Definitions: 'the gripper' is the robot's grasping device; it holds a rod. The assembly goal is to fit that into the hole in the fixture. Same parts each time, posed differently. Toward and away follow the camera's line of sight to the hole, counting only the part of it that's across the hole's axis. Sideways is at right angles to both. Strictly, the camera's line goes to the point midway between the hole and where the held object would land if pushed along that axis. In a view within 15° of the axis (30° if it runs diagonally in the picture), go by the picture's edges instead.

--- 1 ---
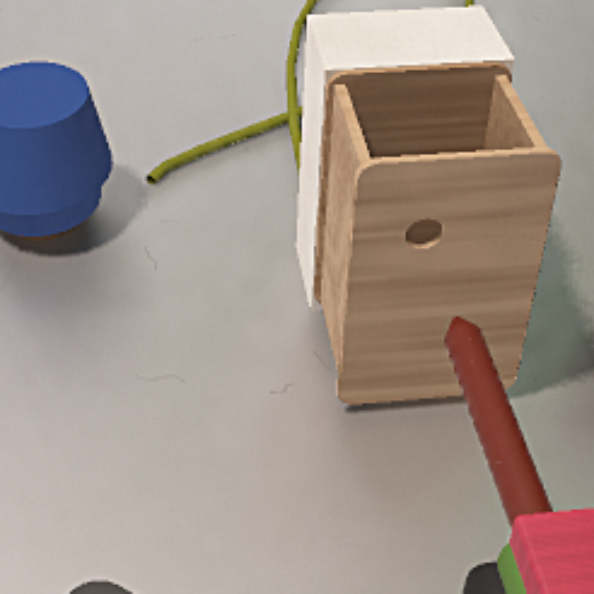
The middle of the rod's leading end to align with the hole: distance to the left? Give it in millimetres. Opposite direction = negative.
0

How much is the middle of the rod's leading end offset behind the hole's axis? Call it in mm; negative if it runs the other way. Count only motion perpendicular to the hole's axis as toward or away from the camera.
0

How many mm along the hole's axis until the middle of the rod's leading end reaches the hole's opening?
30 mm

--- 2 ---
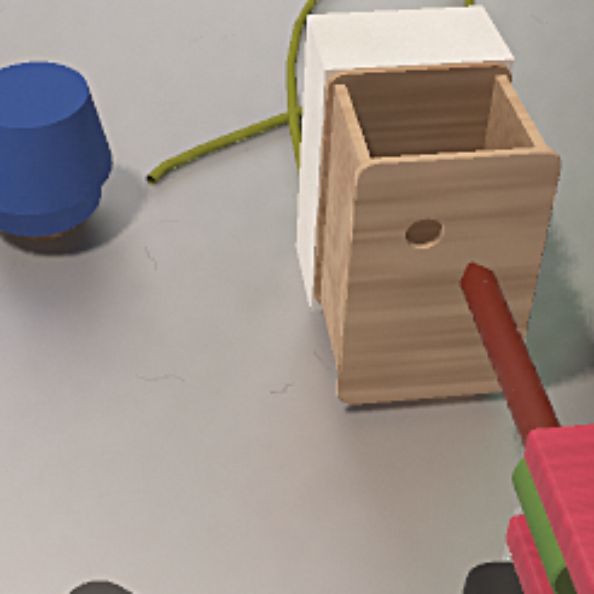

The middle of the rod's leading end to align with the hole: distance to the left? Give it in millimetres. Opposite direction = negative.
8

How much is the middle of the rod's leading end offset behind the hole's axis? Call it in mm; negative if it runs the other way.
4

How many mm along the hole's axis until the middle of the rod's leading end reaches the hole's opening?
12 mm

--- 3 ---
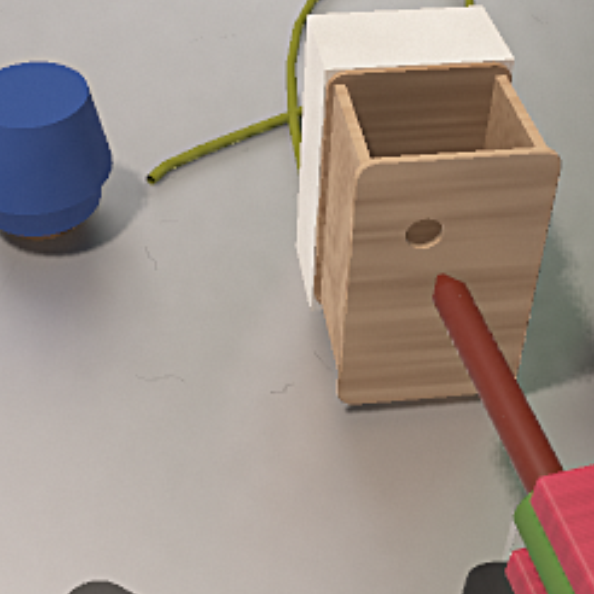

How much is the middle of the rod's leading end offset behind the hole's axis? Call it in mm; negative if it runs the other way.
-4

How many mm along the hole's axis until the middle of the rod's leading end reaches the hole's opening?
19 mm

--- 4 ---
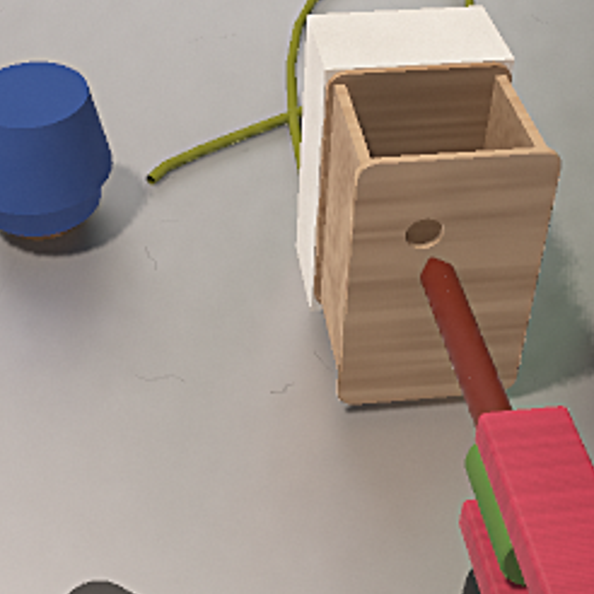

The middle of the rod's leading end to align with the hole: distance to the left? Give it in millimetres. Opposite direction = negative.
-1

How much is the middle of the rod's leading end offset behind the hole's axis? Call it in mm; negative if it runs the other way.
1

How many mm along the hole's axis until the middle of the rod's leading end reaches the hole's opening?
8 mm

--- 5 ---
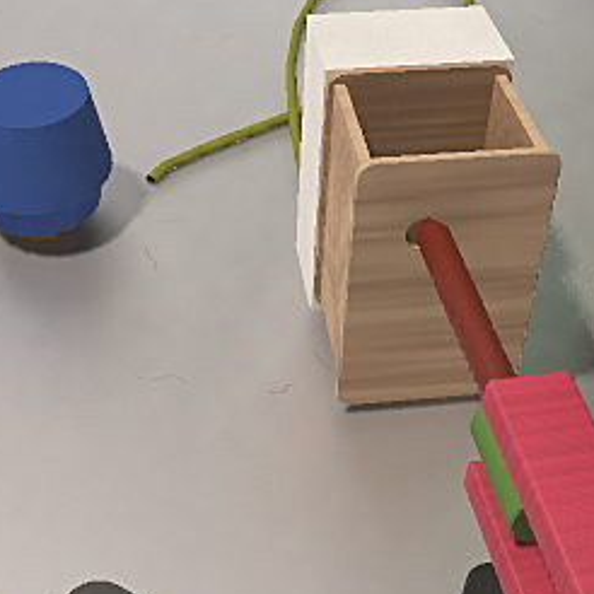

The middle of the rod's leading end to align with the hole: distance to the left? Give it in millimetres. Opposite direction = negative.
2

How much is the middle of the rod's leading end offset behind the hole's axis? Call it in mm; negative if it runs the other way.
-4

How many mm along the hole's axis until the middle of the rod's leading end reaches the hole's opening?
0 mm

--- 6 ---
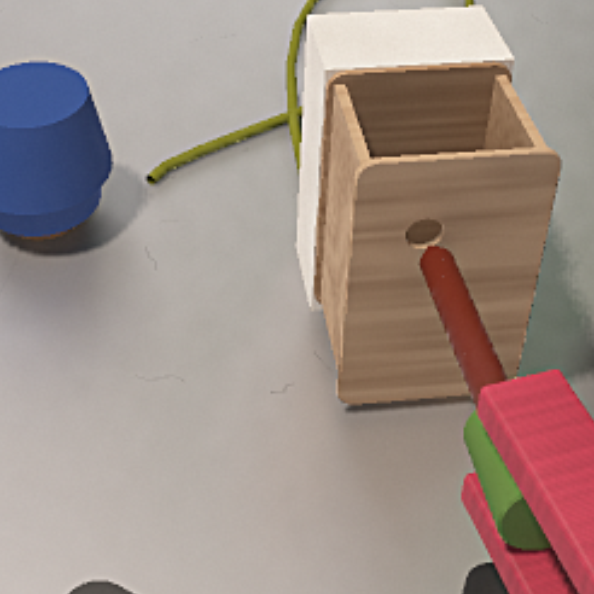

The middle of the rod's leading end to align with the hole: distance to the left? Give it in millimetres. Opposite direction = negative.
0

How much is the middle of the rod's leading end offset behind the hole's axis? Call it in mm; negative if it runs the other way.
4

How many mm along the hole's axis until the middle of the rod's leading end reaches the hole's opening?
1 mm

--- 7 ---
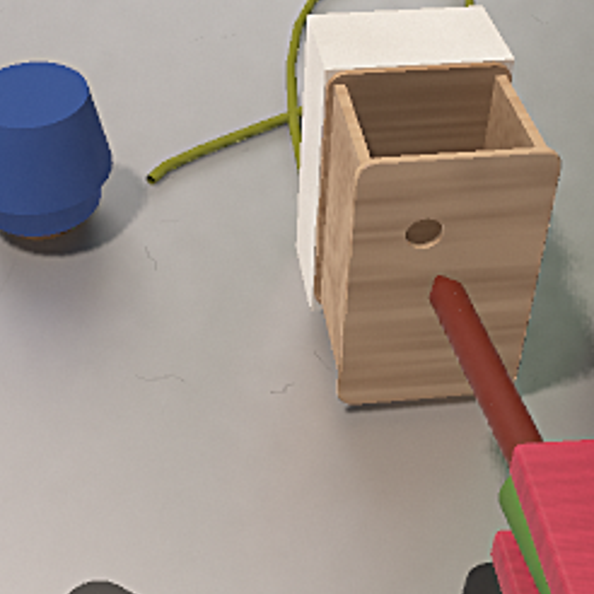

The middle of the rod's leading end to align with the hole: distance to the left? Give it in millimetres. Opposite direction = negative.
-1

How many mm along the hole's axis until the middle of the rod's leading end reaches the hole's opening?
16 mm
